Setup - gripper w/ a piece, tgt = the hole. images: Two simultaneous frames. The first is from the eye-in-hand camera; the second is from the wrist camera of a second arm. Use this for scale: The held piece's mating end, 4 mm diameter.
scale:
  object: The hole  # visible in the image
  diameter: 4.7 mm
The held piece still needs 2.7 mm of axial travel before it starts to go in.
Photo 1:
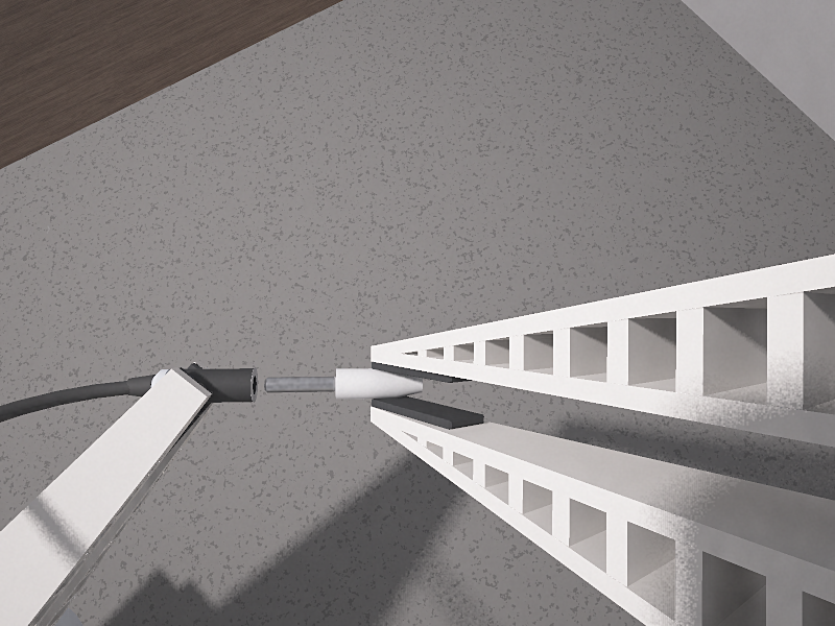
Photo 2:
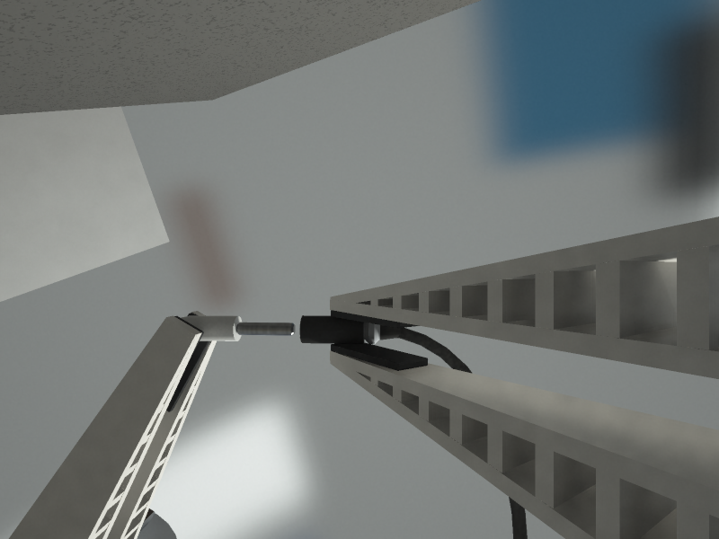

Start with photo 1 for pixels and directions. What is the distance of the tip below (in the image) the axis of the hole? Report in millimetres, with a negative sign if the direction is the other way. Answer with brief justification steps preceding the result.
Tip at (265, 384), hole at (254, 385)
Gap along the axis ≈ 2.7 mm
Pushed straight in, it lands at (254, 385)
Its miss has a component of 0.0 px up in the image
Scale that way ≈ 3.95 px/mm
Offset = 0.0 / 3.95 = 0.0 mm
Answer: 0.0
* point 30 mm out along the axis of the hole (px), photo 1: (372, 383)
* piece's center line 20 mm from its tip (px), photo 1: (344, 383)
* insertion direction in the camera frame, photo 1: [-0.99, 0.00, -0.12]
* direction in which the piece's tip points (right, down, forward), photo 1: [-0.99, 0.00, -0.12]
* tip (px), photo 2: (294, 329)
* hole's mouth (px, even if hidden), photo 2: (302, 329)
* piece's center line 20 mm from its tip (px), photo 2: (231, 328)
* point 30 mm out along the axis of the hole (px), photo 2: (209, 328)
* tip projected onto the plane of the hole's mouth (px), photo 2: (302, 329)
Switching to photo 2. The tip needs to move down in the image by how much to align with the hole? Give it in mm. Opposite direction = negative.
0.0
